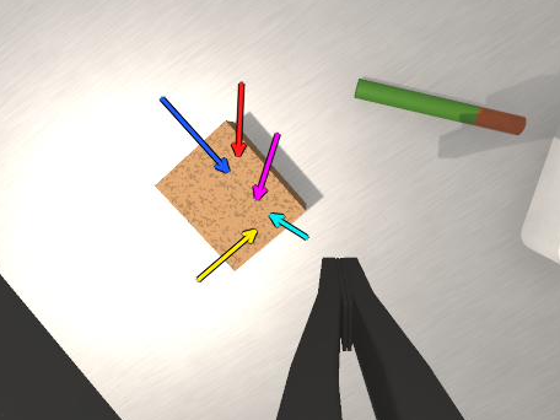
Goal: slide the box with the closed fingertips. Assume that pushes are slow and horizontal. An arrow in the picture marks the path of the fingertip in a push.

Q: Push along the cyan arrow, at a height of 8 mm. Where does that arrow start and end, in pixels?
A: From (306, 237) to (271, 215)

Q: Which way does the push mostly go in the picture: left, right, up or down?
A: left

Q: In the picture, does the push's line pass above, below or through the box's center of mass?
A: Through it

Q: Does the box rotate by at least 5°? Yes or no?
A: No
